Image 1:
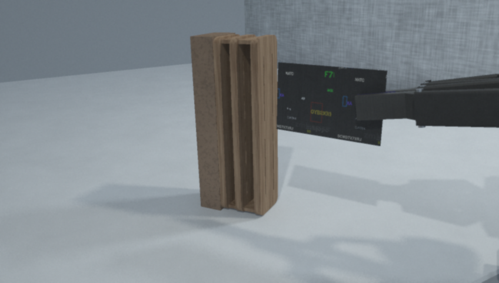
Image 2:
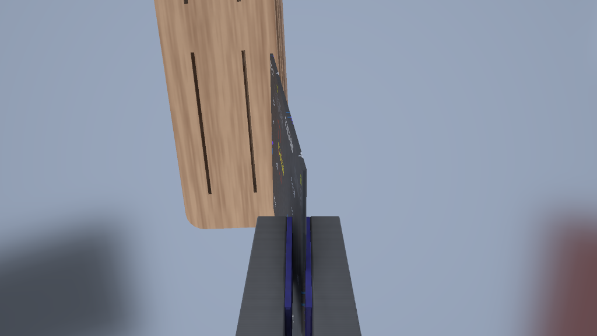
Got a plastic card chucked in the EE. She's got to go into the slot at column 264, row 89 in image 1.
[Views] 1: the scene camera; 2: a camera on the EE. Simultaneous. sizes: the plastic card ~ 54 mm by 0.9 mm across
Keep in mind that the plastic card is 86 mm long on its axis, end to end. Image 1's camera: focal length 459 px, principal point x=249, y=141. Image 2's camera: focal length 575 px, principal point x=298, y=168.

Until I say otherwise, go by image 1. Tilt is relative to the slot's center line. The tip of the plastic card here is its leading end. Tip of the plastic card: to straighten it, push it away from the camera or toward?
Toward
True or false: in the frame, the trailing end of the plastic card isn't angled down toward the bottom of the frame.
False
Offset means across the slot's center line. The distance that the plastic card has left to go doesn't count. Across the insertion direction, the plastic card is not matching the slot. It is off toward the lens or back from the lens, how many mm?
Toward the lens, 8.3 mm.
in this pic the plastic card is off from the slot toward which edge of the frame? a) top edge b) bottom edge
b
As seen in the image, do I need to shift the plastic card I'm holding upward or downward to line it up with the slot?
upward
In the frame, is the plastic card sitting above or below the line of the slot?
Below
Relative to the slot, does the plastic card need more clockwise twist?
No.
